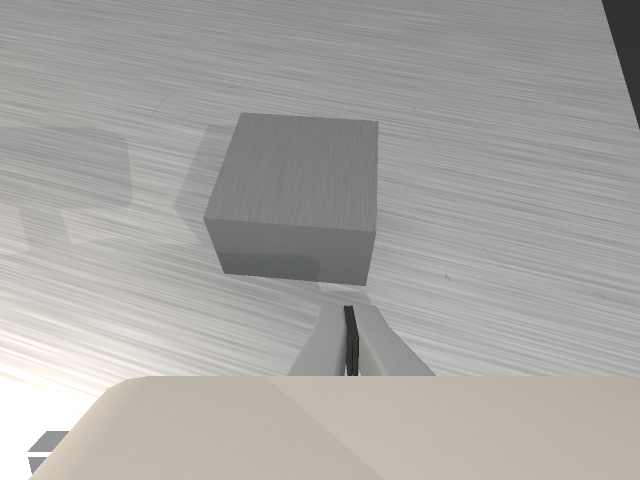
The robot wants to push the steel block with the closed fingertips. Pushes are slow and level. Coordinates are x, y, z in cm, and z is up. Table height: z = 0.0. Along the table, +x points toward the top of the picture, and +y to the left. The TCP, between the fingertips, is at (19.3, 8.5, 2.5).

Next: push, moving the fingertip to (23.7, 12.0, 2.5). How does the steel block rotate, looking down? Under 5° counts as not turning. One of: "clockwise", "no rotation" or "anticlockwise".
clockwise
